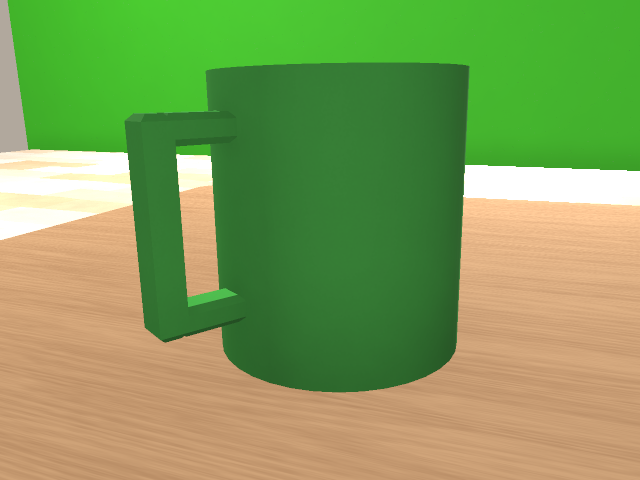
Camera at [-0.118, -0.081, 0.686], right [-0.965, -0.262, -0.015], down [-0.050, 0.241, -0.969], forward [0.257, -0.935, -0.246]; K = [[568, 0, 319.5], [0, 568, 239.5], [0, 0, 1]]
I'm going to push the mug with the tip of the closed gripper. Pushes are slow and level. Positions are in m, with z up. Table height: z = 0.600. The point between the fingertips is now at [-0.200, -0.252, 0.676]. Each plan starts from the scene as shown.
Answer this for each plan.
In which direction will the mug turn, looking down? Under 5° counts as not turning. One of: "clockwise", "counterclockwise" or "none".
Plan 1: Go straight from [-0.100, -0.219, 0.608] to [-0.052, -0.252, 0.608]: clockwise
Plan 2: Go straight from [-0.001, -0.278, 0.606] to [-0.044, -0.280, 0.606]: clockwise
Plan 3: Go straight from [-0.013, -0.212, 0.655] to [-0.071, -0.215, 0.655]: counterclockwise
